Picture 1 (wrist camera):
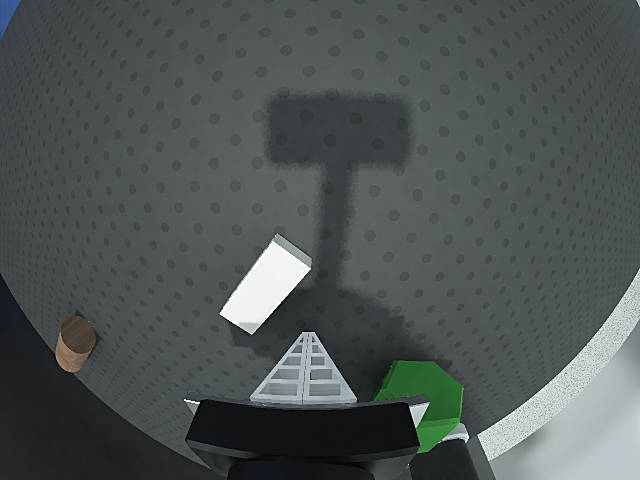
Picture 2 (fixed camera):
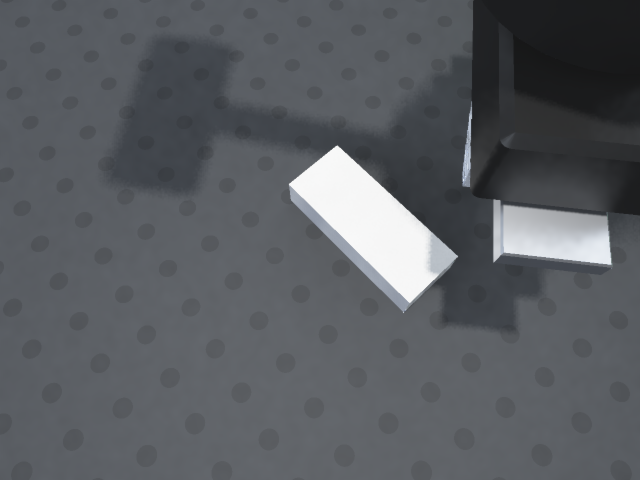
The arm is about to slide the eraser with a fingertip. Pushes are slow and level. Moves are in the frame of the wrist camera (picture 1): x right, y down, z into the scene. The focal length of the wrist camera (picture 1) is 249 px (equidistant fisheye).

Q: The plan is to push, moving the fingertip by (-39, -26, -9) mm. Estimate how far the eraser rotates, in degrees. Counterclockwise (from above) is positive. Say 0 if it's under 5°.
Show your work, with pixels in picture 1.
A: The push goes from (309, 338) to (242, 300).
In picture 1, it goes mostly left.
The center of mass is at (263, 287).
The push's line passes below the center of mass.
Pushing left, below the center of mass, turns it clockwise.
Answer: -38
